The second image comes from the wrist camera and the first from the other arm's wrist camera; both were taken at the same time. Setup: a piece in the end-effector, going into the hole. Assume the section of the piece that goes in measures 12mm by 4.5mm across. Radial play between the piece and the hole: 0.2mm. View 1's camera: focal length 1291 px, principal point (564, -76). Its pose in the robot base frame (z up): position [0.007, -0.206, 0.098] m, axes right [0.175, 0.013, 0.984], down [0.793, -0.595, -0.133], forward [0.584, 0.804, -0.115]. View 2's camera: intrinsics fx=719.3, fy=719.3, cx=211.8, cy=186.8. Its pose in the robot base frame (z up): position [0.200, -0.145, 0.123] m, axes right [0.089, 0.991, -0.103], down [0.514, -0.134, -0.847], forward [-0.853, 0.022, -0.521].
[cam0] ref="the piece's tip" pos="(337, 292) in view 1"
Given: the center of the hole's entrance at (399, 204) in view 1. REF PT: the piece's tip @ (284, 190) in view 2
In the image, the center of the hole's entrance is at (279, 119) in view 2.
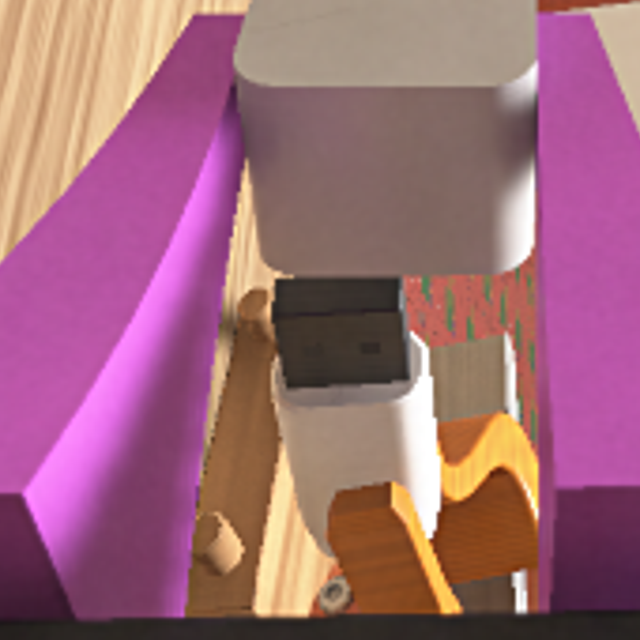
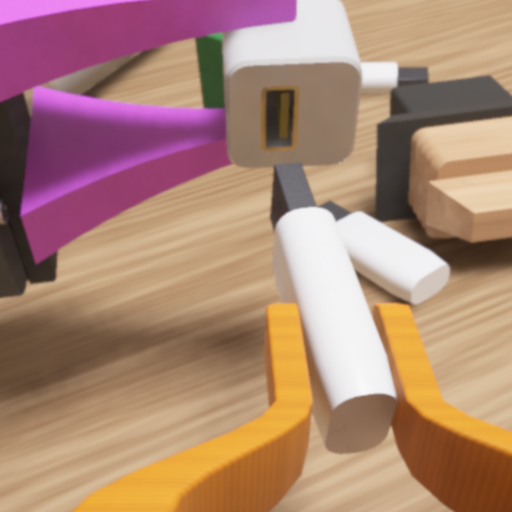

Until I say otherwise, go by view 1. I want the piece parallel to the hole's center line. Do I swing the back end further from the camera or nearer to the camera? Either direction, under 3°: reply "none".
nearer
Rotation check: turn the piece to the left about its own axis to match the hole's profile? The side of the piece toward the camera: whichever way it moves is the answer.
yes
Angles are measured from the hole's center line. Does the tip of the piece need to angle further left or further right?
Further right
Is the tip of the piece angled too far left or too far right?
Too far left
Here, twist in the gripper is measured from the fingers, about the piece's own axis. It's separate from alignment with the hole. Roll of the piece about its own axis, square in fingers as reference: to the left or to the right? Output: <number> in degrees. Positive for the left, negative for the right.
-0.2
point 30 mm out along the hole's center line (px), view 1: (411, 426)
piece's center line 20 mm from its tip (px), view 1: (356, 411)
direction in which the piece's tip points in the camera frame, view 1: [0.01, -0.78, -0.62]
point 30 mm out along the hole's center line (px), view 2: (297, 251)
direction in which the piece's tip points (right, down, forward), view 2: [-0.14, -0.66, 0.74]
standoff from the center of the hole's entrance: 11 mm
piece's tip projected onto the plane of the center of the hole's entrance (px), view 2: (279, 147)
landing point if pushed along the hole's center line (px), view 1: (329, 203)
